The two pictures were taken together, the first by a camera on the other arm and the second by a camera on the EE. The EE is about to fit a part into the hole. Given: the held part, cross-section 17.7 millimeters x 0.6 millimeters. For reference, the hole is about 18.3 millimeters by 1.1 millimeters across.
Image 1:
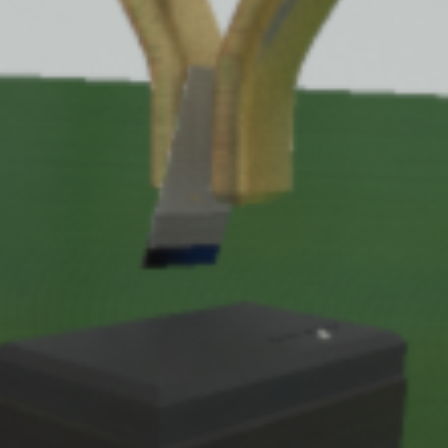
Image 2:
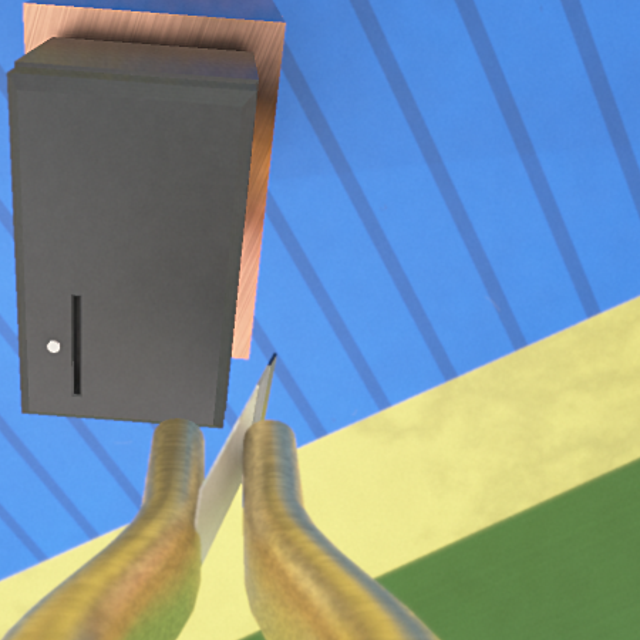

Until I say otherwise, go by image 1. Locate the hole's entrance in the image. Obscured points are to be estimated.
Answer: [304, 332]
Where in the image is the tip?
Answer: [179, 266]
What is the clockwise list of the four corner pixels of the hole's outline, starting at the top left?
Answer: [264, 339], [334, 324], [340, 325], [270, 341]
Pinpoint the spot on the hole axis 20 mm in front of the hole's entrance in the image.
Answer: [312, 202]
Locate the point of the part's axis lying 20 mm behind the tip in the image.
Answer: [208, 155]
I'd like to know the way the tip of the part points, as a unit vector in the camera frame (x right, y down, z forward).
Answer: [-0.28, 0.83, 0.48]
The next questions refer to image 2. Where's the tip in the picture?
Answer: [266, 401]
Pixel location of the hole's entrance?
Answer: [76, 347]
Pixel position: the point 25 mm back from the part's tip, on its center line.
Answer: [216, 499]
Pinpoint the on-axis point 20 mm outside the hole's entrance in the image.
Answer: [51, 418]
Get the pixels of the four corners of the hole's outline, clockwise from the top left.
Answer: [72, 296], [80, 296], [80, 395], [73, 395]
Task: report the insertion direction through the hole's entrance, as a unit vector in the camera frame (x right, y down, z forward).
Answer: [0.03, -0.45, 0.89]
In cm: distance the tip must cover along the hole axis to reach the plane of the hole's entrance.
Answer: 0.6 cm
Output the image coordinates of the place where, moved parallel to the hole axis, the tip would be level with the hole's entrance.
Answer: [264, 380]
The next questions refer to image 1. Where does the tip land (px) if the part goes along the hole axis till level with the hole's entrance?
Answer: [178, 300]
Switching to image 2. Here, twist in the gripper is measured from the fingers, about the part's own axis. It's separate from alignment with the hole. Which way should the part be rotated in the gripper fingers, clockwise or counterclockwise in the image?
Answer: Counterclockwise
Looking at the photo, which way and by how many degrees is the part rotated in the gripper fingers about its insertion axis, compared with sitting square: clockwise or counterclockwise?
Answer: clockwise, 7°
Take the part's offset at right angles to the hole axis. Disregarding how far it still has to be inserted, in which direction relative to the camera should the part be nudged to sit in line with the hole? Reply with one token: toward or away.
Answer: toward
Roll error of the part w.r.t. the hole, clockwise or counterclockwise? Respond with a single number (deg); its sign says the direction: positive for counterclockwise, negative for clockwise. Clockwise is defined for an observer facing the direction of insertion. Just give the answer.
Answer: -3
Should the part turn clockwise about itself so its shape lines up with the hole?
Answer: no
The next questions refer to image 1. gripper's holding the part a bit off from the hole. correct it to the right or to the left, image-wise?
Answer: to the right
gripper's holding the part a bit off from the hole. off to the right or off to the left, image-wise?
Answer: to the left
